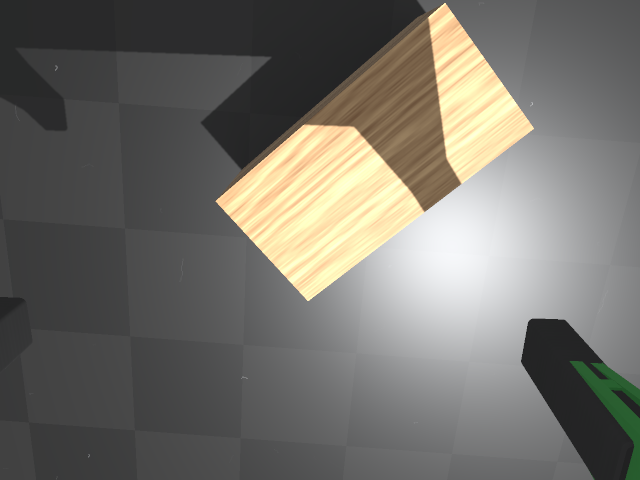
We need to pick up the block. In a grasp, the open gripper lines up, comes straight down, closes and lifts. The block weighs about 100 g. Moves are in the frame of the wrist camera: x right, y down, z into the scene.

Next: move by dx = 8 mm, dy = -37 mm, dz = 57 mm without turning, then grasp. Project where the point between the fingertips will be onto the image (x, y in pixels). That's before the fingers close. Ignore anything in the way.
[316, 190]

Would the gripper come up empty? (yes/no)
no

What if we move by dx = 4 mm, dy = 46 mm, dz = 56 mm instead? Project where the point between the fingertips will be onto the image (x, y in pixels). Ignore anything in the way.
[303, 441]

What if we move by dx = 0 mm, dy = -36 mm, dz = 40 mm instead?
[287, 186]

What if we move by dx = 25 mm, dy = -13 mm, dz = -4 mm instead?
[392, 271]

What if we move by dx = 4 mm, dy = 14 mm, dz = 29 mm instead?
[300, 364]
